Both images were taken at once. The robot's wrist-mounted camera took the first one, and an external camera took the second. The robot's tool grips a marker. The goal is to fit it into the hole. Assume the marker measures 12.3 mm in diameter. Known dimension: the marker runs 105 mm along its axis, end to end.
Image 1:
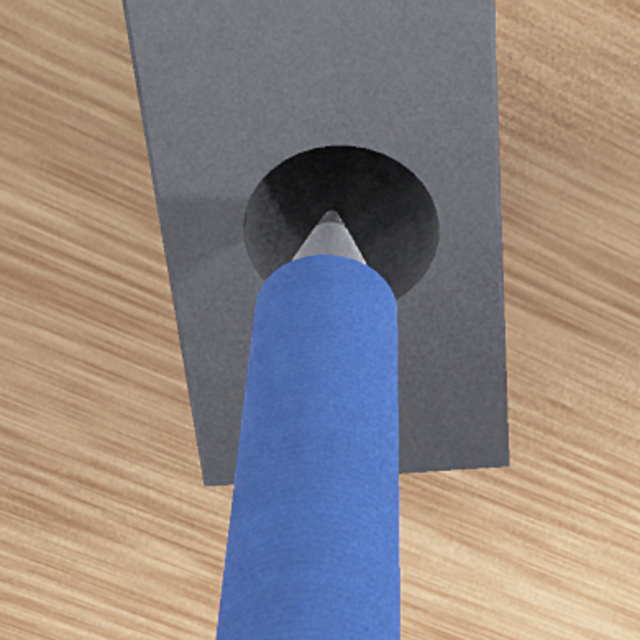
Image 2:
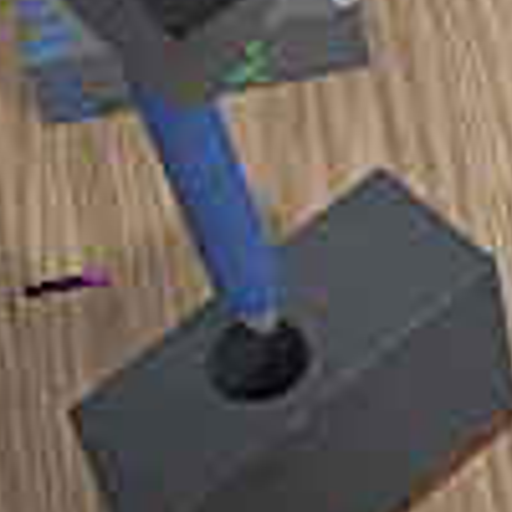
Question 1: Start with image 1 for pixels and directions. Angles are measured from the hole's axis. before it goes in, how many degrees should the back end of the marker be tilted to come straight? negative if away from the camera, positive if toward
+3°
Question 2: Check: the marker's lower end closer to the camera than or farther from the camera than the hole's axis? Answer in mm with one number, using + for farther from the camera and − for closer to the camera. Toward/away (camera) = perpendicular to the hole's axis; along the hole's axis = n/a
-4
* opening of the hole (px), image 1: (341, 232)
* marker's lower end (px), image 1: (331, 216)
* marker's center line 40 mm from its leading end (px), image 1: (315, 514)
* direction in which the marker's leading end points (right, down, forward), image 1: [-0.03, -0.57, 0.82]
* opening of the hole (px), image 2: (257, 359)
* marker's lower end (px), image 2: (268, 336)
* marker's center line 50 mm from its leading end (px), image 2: (206, 180)
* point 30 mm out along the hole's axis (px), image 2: (230, 266)
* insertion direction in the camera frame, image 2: [0.01, 0.59, 0.81]
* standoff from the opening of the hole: 3 mm
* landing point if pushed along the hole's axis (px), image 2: (270, 345)
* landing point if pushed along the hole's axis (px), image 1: (332, 200)
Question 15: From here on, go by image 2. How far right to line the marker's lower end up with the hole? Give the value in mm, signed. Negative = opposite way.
-3
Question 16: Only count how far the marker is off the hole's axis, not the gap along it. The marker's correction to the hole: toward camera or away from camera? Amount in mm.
Toward camera, 2 mm.
